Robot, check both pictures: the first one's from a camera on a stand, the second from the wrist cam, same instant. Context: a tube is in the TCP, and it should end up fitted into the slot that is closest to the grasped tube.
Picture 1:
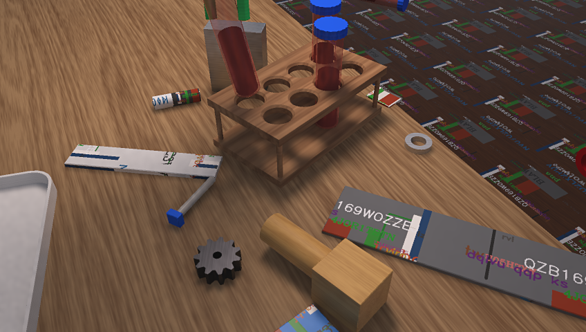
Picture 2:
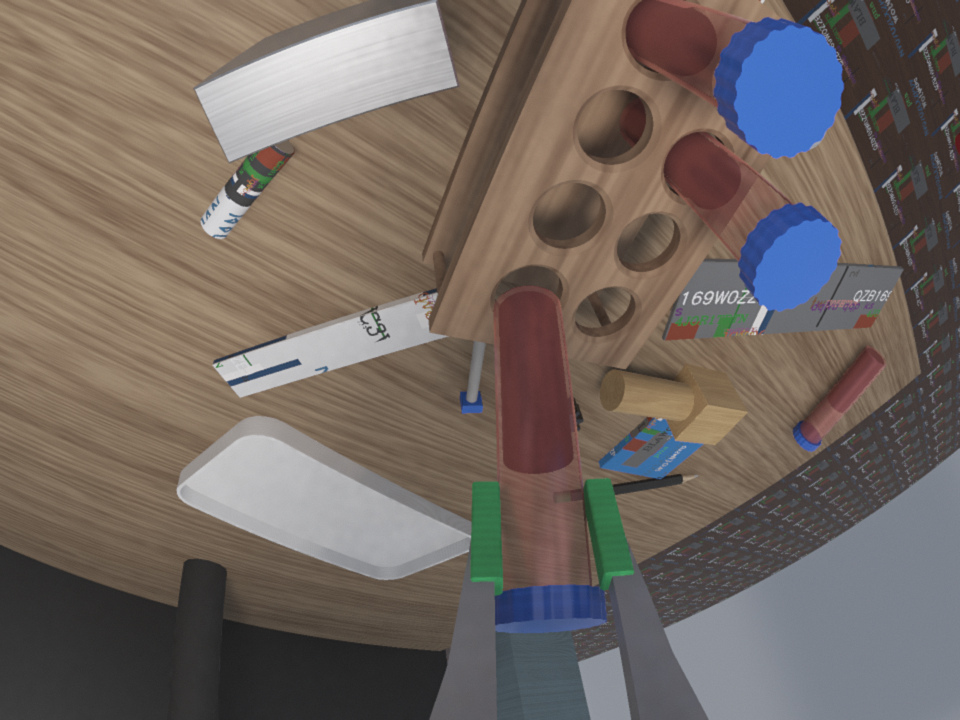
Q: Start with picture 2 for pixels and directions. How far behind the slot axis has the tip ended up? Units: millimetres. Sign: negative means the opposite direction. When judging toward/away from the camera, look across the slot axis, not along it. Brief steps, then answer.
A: Picture 2: tip at [526, 307], slot at [530, 297]
Picture 1: tip at [247, 89], slot at [250, 99]
Let g be the gap along the axis, d the offset away from picture 2's camera, and s the offset to the right in picture 2
s ≈ -2.3 mm
In picture 2 it looks 2.8 mm out along the axis: 0.65 g + 0.76 d + 0.01 s = 2.8
In picture 1 it looks 8.4 mm out along the axis: 0.83 g - 0.55 d - 0.1 s = 8.4
Solving: g = 7.9 mm, d = -3.0 mm
Answer: -3.0
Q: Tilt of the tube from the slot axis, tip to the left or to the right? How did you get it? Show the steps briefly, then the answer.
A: Tip at [526, 307]
50 mm back along its center line: [536, 433]
If it were straight, that would be at [562, 418]
The difference has a component of 29.5 px to the left
At about 3.47 px/mm, that's 29.5 / 3.47 = 8.5 mm
Its tail end leans asin(8.5 / 50) = 10° that way, so its tip points to the right
Answer: right
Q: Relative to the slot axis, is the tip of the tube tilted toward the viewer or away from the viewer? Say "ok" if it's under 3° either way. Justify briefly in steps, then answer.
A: If it were straight, the tube would be seen about 41° from end-on
It's seen about 47° from end-on
Its tail end leans 47 - 41 = 6° away from the viewer, so its tip points toward the viewer
Answer: toward
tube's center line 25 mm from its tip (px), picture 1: [240, 66]
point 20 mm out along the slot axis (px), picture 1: [248, 80]
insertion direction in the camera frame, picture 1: [0.01, 0.75, 0.67]
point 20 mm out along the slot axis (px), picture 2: [542, 334]
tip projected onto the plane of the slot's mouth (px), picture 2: [522, 293]
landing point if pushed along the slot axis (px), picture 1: [248, 97]
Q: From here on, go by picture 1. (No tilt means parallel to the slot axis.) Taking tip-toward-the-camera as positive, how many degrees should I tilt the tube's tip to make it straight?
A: 3 degrees
